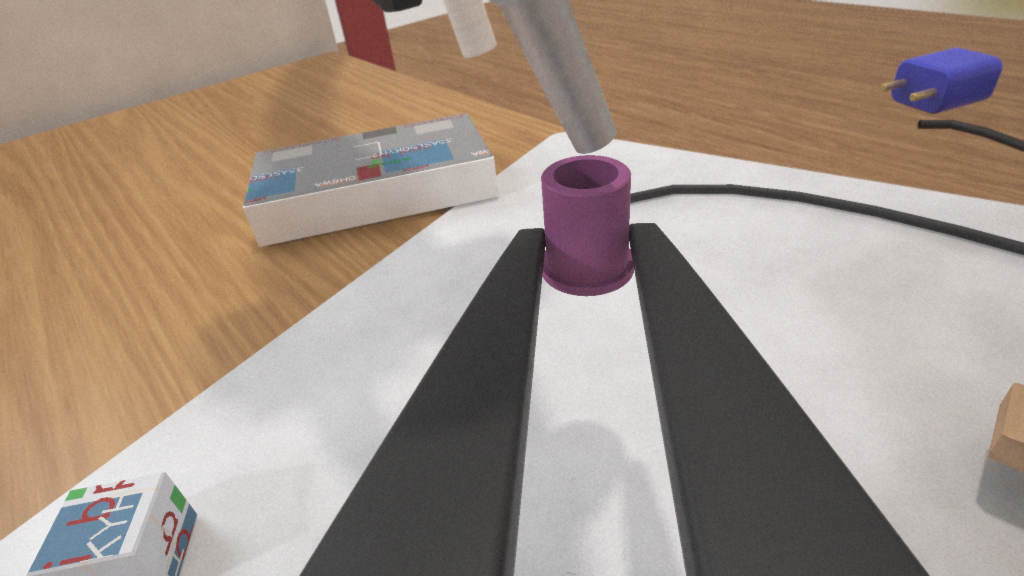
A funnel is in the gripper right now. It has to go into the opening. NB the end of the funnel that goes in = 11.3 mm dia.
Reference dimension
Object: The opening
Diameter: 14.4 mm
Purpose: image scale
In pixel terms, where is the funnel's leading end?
[595, 139]
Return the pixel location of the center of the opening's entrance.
[585, 173]
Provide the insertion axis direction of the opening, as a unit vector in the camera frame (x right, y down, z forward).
[0.09, 0.79, 0.60]
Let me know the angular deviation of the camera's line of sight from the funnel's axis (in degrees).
63°
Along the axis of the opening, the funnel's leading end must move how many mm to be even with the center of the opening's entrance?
9.8 mm
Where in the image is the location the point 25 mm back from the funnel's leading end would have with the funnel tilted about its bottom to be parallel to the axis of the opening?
[594, 5]
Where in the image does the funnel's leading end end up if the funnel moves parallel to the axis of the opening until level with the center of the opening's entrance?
[595, 183]
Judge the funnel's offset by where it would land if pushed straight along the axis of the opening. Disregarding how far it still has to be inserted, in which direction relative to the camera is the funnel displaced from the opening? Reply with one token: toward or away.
toward
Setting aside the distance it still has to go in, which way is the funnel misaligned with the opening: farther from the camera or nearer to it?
Nearer
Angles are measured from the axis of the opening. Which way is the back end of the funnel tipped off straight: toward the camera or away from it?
The back end is tipped toward the camera.
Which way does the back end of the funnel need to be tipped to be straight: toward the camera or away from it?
The back end needs to be tipped away from the camera.
